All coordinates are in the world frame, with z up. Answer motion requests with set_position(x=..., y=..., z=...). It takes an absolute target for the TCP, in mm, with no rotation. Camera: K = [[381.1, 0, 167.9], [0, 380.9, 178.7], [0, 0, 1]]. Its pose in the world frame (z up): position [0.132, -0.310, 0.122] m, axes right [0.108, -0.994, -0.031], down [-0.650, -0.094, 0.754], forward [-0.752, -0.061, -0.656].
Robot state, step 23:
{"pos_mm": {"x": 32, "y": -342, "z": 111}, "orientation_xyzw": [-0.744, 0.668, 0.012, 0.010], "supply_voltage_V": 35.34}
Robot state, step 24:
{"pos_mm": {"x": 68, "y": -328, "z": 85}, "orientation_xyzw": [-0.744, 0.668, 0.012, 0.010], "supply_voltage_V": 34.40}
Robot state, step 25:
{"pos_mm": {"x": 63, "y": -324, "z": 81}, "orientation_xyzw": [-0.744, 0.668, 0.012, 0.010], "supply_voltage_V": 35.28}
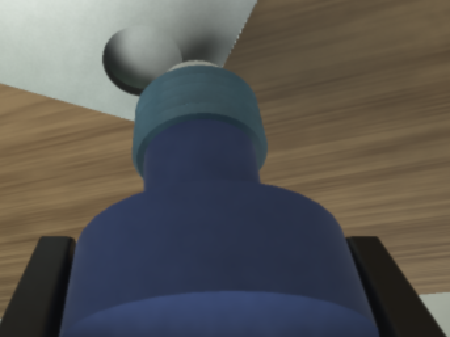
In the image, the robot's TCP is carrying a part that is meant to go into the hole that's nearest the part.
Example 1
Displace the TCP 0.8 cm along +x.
set_position(x=71, y=-324, z=81)
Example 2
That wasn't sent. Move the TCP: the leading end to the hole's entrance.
set_position(x=65, y=-307, z=71)
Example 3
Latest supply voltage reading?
35.28 V
